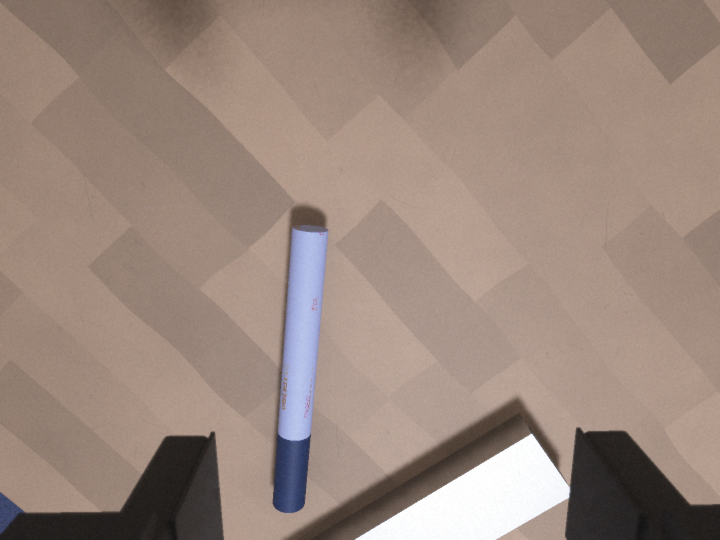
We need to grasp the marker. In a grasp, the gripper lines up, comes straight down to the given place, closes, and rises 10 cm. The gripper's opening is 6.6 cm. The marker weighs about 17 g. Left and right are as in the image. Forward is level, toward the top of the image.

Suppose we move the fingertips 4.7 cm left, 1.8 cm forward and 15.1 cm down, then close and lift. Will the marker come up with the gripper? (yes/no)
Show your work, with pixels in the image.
Open fingertips: (190, 235) and (340, 234)
Their height above the table: 0.7 cm
Way in: clear.
The fingers overlap it by 0.9 cm from their tips.
Width at the pads: 1.6 cm
Once gripped, the pads press on it head-on.
Weight: about 17 g
Center of mass: (298, 375), 6.5 cm horizontally from the middle of where it's gripped
The pads can hold that.
Answer: yes

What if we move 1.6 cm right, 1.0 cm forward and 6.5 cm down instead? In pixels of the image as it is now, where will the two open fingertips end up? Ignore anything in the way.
(321, 319) and (543, 317)

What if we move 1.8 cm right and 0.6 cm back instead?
(316, 513) and (660, 509)

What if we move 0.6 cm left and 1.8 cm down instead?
(211, 435) and (512, 432)
